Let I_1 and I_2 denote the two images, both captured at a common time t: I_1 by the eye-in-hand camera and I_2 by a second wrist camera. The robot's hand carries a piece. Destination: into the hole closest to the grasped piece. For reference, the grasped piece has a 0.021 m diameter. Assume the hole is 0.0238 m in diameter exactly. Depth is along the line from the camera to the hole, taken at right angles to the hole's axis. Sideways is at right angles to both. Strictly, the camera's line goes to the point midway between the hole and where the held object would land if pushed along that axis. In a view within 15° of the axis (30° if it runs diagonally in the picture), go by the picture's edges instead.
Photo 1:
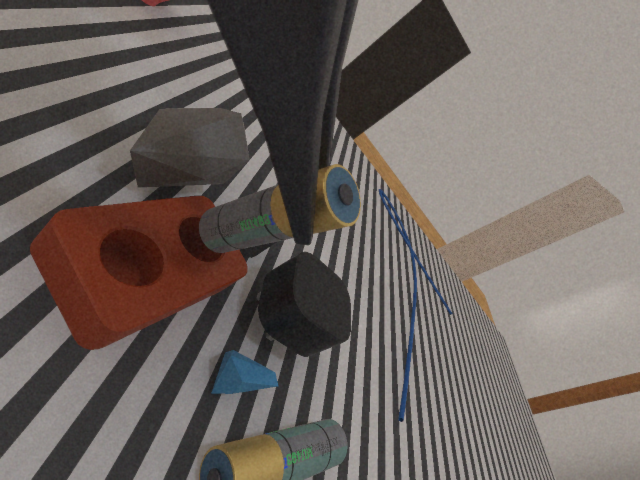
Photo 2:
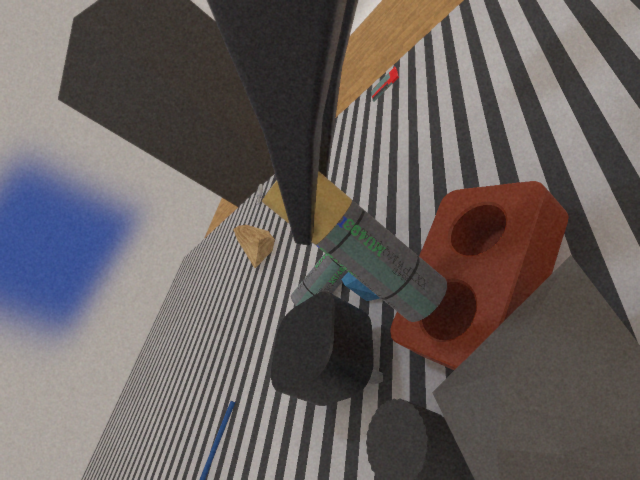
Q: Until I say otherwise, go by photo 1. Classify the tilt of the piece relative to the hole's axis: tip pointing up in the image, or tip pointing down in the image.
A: Up

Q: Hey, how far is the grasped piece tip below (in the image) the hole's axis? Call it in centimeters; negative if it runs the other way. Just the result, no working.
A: +0.15

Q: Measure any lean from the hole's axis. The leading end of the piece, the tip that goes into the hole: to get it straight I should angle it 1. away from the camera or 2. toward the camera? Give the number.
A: 2

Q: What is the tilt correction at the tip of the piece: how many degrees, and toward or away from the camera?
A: 15.9° toward the camera
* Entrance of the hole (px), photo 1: [203, 238]
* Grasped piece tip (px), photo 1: [219, 230]
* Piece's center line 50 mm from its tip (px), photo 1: [299, 207]
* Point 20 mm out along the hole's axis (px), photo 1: [230, 217]
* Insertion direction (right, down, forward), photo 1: [-0.76, 0.47, 0.46]
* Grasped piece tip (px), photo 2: [425, 299]
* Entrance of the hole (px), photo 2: [445, 309]
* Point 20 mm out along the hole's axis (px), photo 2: [412, 287]
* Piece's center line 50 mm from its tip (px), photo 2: [324, 214]
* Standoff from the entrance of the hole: 1.02 cm
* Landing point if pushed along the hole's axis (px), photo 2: [442, 309]
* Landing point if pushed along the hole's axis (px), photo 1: [205, 240]
